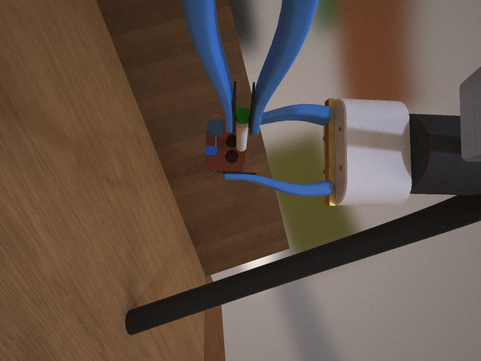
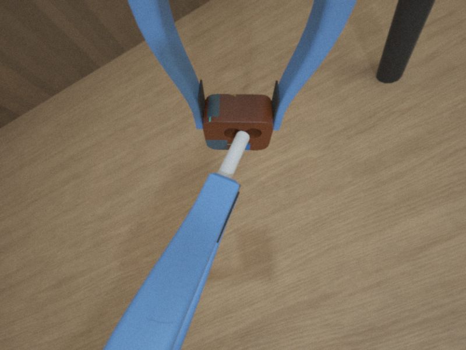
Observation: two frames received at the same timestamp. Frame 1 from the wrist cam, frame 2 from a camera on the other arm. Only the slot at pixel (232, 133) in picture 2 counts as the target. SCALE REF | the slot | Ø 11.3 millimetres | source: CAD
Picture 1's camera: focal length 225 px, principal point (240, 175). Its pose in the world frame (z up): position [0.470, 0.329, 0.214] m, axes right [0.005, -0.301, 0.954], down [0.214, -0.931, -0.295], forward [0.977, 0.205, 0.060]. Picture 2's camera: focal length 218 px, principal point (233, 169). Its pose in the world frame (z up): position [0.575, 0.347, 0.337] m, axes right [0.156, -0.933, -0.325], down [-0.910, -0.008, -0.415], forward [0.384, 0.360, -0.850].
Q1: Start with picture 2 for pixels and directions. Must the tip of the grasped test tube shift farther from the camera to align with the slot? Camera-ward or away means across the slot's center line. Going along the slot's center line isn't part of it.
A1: Yes
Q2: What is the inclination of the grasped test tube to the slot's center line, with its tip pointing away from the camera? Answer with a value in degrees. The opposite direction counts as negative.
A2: 0
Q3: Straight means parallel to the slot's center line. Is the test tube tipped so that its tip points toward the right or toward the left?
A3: Its tip points toward the right.
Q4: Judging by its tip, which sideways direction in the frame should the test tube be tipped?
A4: Left
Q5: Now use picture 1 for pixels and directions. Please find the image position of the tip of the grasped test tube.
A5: (241, 147)
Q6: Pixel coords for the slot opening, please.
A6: (232, 141)
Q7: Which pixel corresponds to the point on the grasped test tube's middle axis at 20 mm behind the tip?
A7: (241, 132)
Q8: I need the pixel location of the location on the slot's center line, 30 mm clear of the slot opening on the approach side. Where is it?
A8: (231, 131)
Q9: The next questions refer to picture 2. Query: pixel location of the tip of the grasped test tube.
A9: (243, 135)
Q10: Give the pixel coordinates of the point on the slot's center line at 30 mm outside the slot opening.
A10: (231, 175)
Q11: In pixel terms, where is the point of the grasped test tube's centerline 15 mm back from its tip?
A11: (234, 155)
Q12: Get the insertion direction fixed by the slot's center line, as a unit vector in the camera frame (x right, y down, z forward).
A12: [0.02, -0.91, 0.42]
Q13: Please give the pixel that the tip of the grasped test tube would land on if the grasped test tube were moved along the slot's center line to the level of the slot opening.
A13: (243, 126)
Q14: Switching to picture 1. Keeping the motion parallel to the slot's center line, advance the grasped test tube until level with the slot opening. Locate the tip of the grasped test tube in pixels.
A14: (240, 149)
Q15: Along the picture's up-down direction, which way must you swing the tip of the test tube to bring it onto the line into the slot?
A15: Upward
